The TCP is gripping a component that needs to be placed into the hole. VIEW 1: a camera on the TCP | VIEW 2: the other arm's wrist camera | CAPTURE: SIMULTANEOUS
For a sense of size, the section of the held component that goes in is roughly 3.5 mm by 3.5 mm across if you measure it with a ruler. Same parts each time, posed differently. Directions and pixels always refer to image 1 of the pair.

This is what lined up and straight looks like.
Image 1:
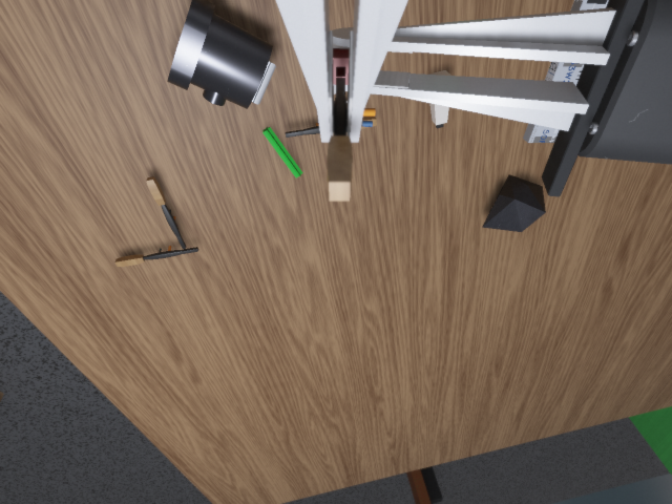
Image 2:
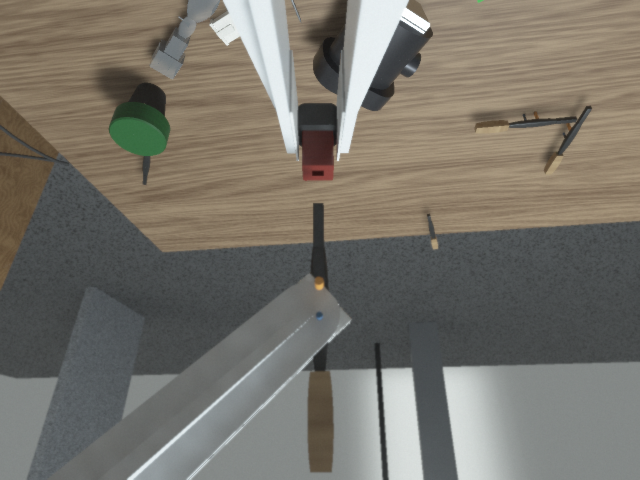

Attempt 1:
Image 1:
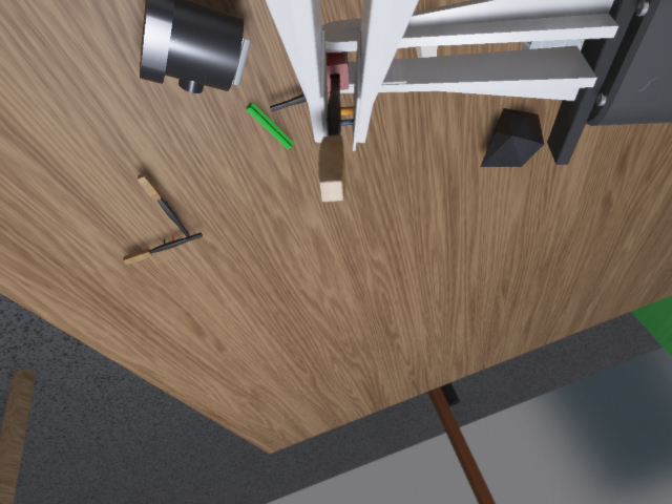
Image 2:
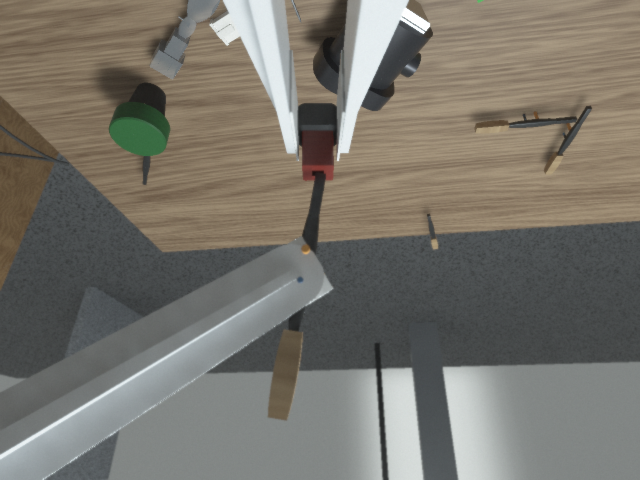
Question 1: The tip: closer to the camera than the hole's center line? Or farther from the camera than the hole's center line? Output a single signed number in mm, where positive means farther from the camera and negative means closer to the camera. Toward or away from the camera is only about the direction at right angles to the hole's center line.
+1.0

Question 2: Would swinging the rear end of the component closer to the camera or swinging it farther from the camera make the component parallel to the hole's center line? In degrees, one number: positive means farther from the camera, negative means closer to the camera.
+11

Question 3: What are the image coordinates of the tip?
[335, 81]

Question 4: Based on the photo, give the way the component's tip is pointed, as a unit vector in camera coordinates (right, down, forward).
[0.01, -0.67, 0.74]

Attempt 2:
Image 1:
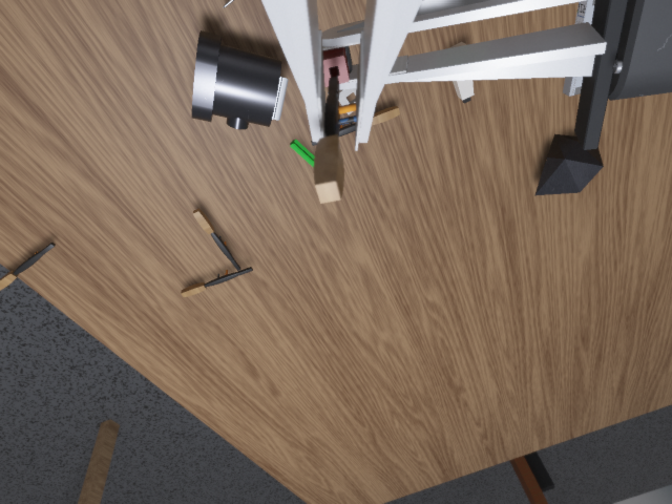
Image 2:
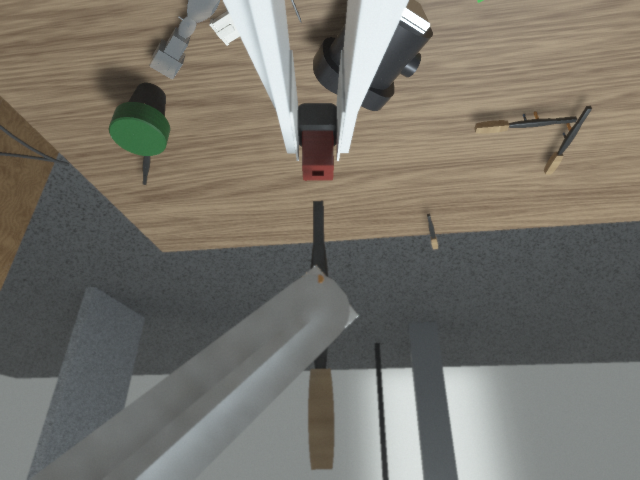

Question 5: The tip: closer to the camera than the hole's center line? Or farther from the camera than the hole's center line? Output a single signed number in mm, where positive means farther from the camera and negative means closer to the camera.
-0.1

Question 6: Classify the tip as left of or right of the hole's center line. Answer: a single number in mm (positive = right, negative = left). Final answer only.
+0.2

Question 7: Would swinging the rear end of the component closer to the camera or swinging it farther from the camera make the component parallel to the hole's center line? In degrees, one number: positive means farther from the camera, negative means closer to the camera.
0

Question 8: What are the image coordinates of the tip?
[334, 81]

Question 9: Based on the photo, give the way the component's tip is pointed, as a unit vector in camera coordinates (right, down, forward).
[0.01, -0.68, 0.74]

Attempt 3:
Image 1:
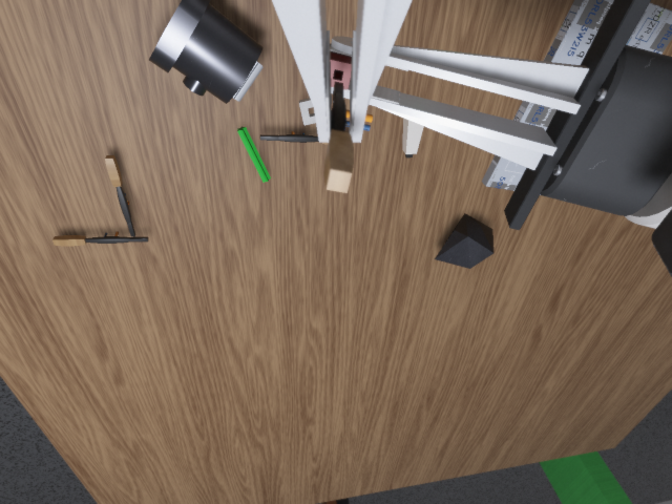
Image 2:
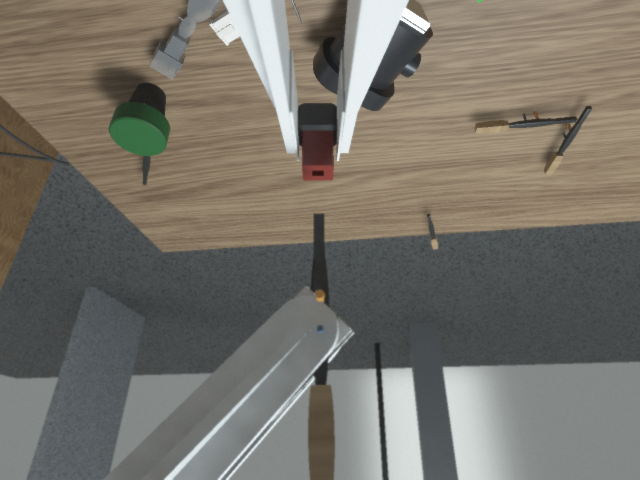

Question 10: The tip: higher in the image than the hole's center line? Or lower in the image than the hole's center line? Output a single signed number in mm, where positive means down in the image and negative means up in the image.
+0.1

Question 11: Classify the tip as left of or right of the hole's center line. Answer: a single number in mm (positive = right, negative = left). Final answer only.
0.0

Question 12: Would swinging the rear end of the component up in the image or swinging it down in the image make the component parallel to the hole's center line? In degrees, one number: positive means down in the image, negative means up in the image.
0

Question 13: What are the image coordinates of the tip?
[338, 86]

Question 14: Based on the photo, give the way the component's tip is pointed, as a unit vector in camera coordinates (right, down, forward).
[0.00, -0.63, 0.78]

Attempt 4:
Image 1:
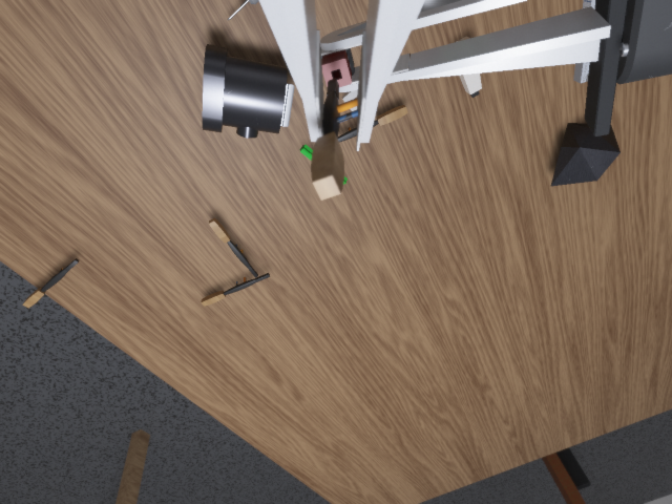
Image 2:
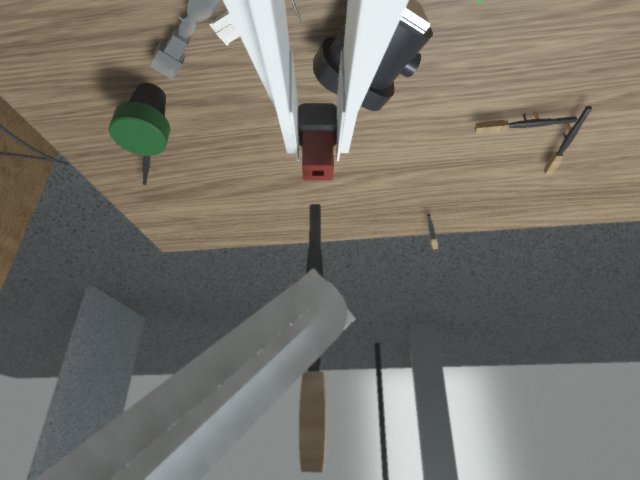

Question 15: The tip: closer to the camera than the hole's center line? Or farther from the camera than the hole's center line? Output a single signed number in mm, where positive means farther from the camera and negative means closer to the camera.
-0.6

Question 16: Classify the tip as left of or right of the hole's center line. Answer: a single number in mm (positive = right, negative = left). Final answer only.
-1.1

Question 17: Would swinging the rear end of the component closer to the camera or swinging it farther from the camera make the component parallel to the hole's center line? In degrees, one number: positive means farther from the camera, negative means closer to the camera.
+1

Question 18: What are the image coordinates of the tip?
[333, 83]

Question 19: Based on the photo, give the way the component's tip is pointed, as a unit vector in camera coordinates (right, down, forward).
[0.01, -0.66, 0.75]

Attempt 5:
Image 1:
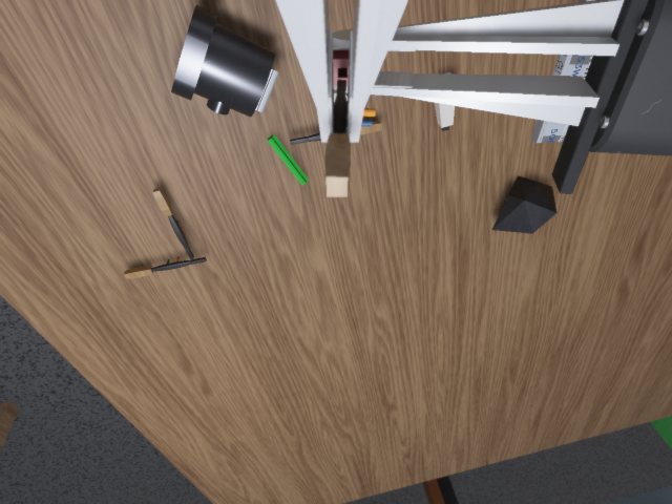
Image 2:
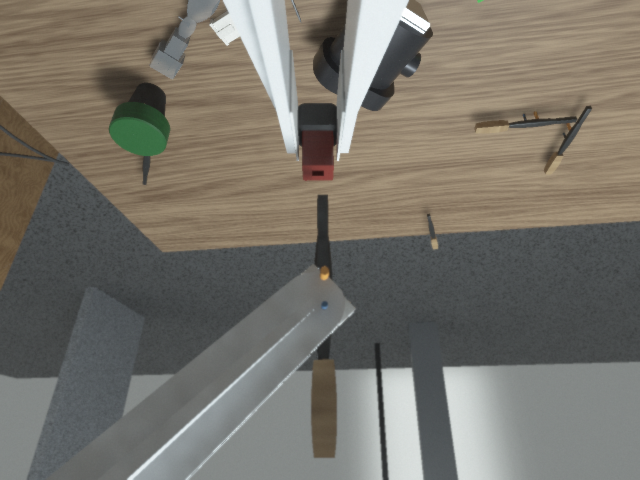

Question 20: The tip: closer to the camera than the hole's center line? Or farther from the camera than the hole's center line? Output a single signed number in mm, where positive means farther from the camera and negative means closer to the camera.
+1.5

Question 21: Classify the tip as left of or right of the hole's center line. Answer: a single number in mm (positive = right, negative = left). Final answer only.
-0.3

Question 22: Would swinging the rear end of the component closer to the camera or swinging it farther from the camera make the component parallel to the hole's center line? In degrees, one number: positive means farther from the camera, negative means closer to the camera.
0

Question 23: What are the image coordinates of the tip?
[341, 84]

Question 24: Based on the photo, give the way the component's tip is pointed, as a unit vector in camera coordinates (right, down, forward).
[0.02, -0.65, 0.76]
